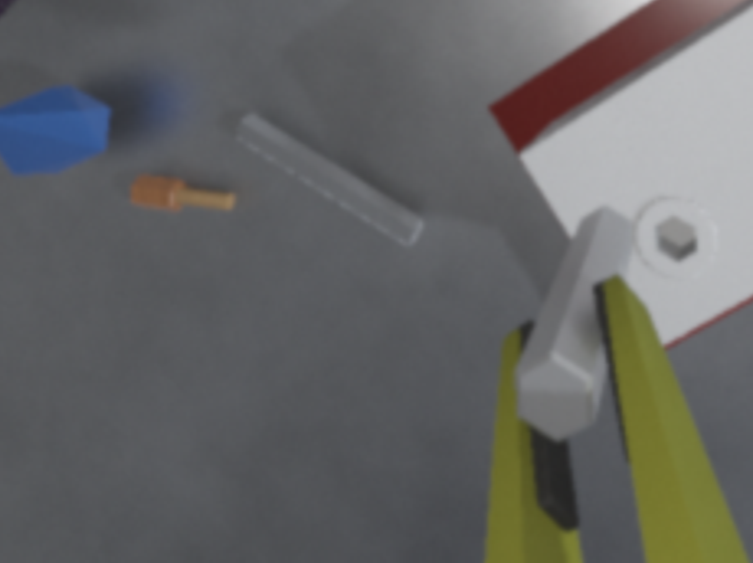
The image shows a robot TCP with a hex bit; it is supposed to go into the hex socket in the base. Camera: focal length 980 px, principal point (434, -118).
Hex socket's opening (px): (675, 238)
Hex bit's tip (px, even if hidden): (606, 232)
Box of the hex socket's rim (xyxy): [654, 216, 697, 261]
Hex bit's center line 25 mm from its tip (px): (591, 282)
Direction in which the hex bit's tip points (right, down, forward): [0.26, 0.06, 0.96]
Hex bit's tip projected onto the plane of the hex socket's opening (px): (633, 173)
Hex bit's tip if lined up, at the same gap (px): (659, 316)
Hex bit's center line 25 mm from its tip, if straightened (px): (584, 282)

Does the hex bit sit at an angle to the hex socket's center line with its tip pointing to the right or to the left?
Left

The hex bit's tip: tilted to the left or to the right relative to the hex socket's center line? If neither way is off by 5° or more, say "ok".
ok

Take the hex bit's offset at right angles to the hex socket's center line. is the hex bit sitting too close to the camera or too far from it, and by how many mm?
too close to the camera, 9.5 mm
